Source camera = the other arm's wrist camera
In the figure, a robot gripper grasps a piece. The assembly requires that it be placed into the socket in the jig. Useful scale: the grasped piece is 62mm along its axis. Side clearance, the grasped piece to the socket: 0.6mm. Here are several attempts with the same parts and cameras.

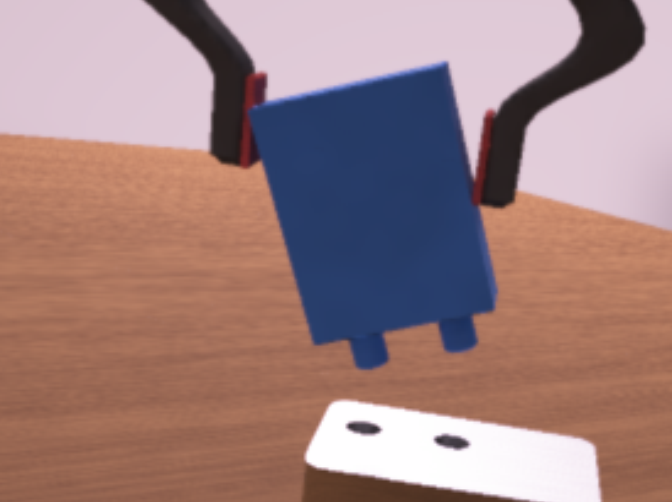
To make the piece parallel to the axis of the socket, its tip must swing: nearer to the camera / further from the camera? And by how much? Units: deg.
further, 1 deg

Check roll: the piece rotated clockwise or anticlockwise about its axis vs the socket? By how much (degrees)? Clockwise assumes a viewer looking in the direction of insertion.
0 deg

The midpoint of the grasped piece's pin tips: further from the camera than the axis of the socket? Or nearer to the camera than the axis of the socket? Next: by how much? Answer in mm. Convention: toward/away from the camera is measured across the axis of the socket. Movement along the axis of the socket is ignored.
further, 0.3 mm

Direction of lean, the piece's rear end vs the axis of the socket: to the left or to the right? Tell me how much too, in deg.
left, 21 deg

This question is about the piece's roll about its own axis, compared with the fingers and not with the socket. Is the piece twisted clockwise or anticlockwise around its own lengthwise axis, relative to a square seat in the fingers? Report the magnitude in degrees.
0 deg

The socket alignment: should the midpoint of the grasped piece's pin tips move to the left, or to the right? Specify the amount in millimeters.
right, 0.3 mm
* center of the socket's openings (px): (407, 434)

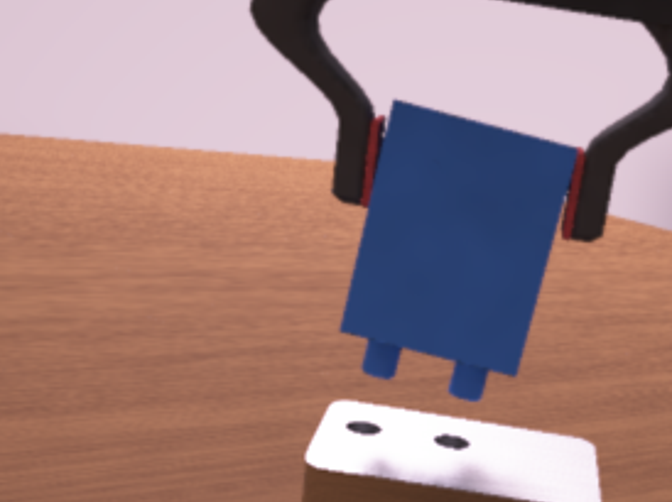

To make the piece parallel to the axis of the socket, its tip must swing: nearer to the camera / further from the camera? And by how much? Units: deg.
further, 8 deg

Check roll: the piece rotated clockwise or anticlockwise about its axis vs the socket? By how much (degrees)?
0 deg

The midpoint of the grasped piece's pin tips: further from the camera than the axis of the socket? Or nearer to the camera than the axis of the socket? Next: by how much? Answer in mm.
further, 3.3 mm

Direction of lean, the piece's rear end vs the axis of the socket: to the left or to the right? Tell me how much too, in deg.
right, 6 deg

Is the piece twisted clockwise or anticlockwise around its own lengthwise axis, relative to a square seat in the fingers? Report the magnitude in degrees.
0 deg

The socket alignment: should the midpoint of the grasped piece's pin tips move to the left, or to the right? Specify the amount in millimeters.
left, 1.5 mm
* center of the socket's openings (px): (407, 434)

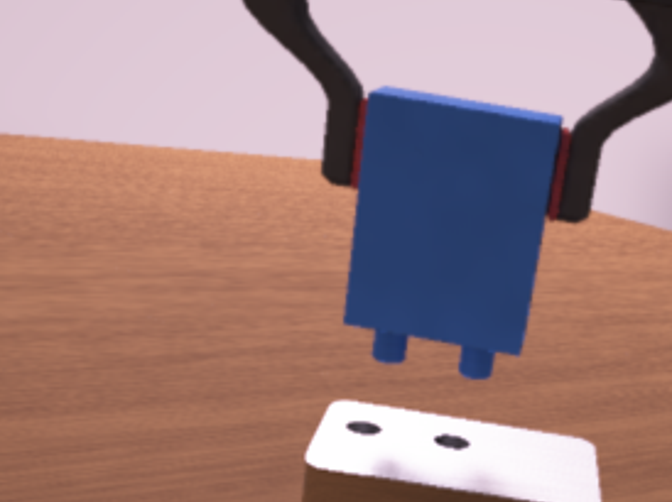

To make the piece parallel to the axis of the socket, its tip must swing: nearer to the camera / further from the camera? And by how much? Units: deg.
0 deg

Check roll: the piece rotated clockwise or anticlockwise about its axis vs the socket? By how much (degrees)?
clockwise, 4 deg

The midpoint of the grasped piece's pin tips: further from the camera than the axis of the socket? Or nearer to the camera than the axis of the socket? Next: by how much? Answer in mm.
further, 8.5 mm

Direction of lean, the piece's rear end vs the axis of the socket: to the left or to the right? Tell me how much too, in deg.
0 deg

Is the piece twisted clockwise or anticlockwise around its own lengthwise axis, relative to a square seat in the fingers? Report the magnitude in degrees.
clockwise, 4 deg

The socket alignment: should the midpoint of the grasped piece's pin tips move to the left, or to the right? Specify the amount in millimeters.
left, 3.3 mm
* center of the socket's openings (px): (407, 434)

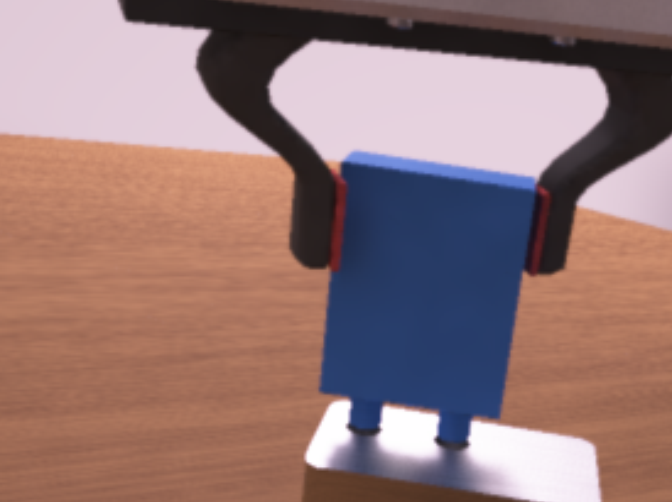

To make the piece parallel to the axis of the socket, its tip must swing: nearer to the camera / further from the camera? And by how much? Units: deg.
0 deg

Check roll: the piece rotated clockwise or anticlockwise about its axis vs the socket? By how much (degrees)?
0 deg

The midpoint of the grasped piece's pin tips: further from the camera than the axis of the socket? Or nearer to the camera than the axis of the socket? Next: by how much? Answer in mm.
nearer, 0.1 mm

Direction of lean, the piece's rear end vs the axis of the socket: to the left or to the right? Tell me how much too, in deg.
left, 1 deg

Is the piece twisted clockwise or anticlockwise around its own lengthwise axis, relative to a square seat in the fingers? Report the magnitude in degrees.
clockwise, 22 deg

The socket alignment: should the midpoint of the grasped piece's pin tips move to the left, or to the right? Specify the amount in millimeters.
left, 0.1 mm
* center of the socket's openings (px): (407, 434)

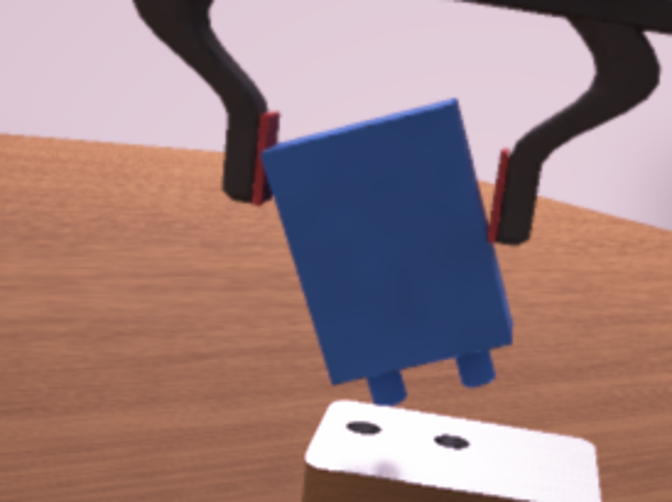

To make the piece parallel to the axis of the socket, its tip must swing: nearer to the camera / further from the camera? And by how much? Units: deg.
further, 2 deg

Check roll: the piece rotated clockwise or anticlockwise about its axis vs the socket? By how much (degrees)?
anticlockwise, 1 deg

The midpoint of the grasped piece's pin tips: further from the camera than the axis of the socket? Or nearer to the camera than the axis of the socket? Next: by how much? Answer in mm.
nearer, 3.3 mm

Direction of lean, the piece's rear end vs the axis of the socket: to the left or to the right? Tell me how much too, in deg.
left, 23 deg

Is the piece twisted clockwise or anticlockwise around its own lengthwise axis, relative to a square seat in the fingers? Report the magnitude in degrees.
anticlockwise, 1 deg

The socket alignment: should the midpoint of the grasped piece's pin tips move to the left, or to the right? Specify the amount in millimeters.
left, 5.0 mm
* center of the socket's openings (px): (407, 434)

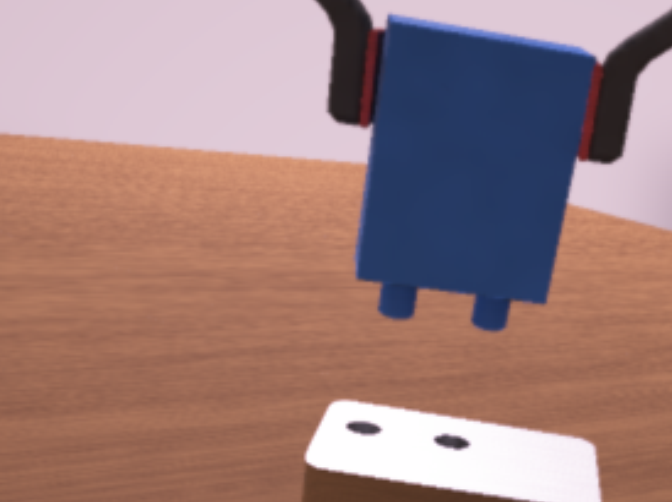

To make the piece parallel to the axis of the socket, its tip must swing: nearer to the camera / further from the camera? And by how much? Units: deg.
nearer, 2 deg

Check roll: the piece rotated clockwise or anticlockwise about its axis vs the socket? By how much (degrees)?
anticlockwise, 10 deg

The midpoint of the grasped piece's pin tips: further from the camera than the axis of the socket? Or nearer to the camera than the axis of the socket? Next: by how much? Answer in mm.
nearer, 3.8 mm

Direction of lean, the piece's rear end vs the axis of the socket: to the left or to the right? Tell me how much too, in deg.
right, 1 deg

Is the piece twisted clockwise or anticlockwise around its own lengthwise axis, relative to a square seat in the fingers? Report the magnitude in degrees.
anticlockwise, 10 deg

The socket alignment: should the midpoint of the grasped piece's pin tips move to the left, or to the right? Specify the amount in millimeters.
left, 4.2 mm
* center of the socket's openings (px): (407, 434)

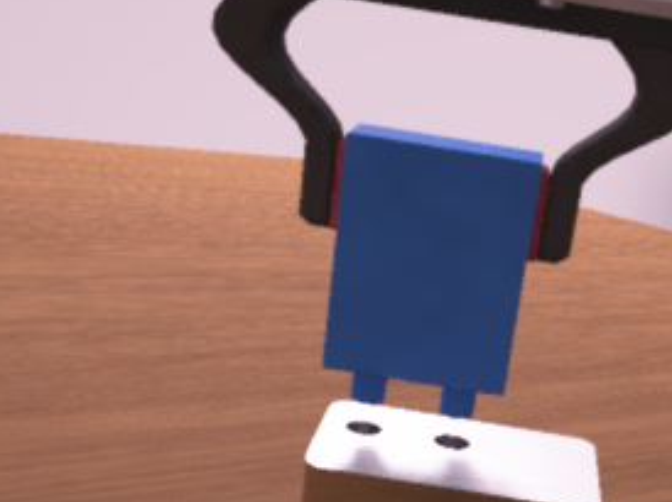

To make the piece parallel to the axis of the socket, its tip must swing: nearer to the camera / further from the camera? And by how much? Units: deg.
0 deg

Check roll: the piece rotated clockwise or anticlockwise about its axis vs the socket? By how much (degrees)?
0 deg

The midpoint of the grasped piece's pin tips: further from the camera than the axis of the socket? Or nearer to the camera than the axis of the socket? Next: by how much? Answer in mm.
0.0 mm

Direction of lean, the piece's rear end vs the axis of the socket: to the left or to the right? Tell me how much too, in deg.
0 deg

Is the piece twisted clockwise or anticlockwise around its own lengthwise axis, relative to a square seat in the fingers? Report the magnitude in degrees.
0 deg

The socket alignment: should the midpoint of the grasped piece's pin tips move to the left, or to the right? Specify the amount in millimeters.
0.0 mm
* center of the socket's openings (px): (407, 434)

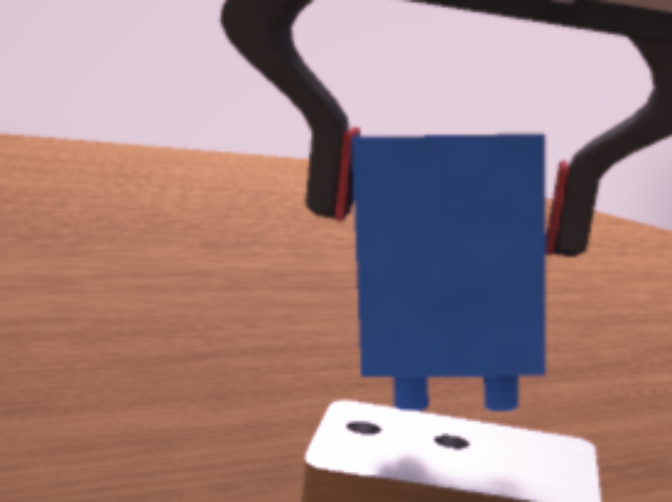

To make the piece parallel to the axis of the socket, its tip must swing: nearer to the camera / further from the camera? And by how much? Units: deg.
further, 8 deg

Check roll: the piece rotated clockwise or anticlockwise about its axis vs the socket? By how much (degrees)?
clockwise, 1 deg

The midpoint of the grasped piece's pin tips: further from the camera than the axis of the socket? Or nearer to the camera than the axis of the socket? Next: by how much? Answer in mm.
nearer, 2.0 mm

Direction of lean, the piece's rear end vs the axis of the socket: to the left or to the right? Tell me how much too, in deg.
left, 10 deg

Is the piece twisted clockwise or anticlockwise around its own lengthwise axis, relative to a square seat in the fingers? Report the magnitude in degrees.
clockwise, 1 deg

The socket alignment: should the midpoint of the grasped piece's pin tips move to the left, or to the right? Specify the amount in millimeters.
left, 10.5 mm
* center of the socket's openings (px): (407, 434)
